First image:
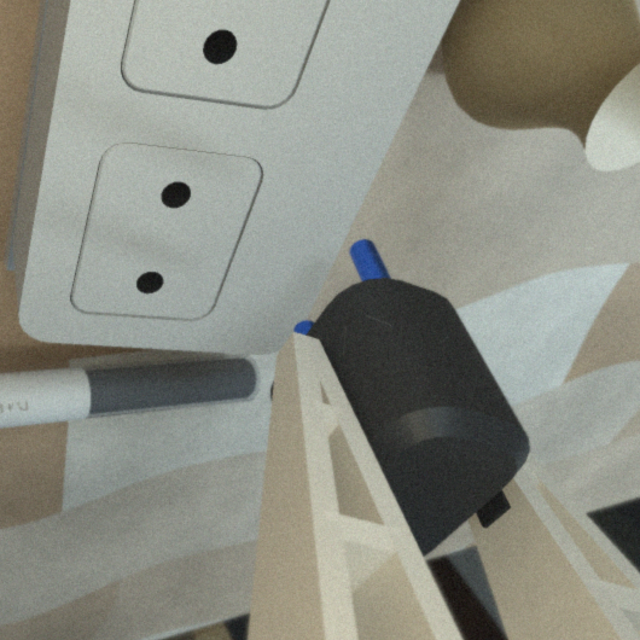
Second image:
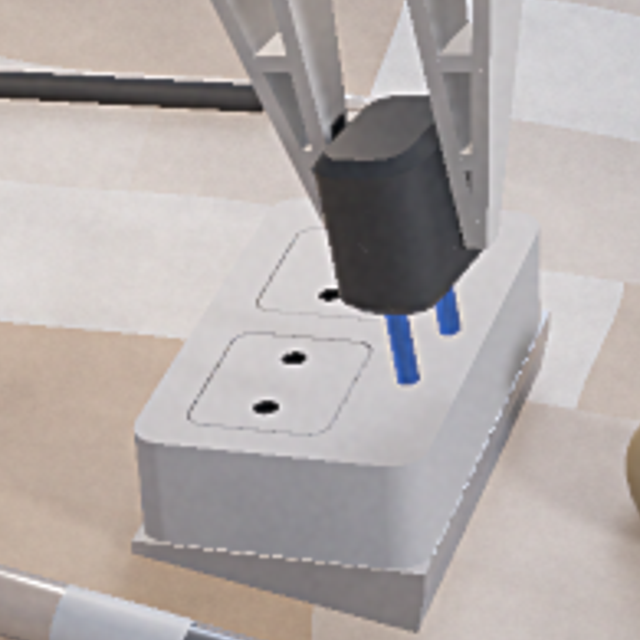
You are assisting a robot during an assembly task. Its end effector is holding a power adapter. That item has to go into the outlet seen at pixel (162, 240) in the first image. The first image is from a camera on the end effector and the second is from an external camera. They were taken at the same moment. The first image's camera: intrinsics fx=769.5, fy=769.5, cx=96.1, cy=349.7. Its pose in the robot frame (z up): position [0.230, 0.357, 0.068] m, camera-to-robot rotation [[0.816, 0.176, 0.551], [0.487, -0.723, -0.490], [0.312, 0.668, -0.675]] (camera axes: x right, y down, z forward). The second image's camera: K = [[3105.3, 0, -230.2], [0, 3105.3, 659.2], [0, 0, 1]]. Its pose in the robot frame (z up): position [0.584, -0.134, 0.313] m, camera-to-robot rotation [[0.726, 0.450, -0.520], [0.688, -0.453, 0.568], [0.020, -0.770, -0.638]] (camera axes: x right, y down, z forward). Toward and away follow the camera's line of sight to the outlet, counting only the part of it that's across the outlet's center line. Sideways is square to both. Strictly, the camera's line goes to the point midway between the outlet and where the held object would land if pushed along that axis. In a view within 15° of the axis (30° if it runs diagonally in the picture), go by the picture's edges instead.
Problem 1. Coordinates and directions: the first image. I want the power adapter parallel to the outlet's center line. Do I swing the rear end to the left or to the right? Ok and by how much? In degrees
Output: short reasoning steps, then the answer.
Tip at (332, 289)
30 mm back along its center line: (377, 407)
If it were straight, that would be at (401, 409)
The difference has a component of 21.4 px to the left
At about 6.86 px/mm, that's 21.4 / 6.86 = 3.1 mm
Its rear end leans asin(3.1 / 30) = 6° that way, so its tip points to the right
Answer: 6° right
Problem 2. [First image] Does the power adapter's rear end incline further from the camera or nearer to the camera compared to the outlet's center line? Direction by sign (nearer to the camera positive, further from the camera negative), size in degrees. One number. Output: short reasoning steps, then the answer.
Tip at (332, 289)
30 mm back along its center line: (377, 407)
If it were straight, that would be at (401, 409)
The difference has a component of 10.0 px nearer to the camera
At about 3.96 px/mm, that's 10.0 / 3.96 = 2.5 mm
Its rear end leans asin(2.5 / 30) = 5° that way, so its tip points further from the camera
Answer: 5
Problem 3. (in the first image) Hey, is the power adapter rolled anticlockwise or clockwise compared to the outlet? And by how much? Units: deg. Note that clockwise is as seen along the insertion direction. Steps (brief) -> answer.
Across its tip, its midline runs from (299, 335) to (368, 238)
Matched to the outlet, that would run from (308, 337) to (358, 236)
So it's rolled about 10° clockwise
Answer: 10° clockwise
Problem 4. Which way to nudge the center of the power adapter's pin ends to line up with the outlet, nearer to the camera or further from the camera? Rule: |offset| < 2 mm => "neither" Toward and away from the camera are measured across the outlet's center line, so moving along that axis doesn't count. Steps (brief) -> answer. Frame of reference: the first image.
The first image: tip at (332, 289), outlet at (162, 240)
The second image: tip at (430, 356), outlet at (280, 382)
Let g be the gap along the axis, d the offset away from the first image's camera, and s the offset to the right in the first image
s ≈ 23.5 mm
In the first image it looks 18.6 mm out along the axis: 0.59 g + 0.8 d - 0.11 s = 18.6
In the second image it looks 2.6 mm out along the axis: 0.86 g - 0.48 d + 0.17 s = 2.6
Solving: g = 9.3 mm, d = 19.6 mm
Answer: nearer
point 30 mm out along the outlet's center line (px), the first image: (200, 352)
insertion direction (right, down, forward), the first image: [-0.13, -0.67, 0.73]
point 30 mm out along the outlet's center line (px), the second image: (270, 248)
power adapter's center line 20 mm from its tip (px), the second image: (412, 264)
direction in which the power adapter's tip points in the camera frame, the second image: [0.27, 0.82, 0.51]
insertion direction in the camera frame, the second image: [0.15, 0.81, 0.57]
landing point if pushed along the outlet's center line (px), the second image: (431, 399)
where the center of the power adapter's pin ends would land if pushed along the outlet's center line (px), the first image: (314, 259)
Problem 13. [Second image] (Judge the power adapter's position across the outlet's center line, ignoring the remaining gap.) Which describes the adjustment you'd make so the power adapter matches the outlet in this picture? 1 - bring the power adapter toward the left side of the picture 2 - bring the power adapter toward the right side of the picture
1
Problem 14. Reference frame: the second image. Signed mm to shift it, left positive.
28.9 mm
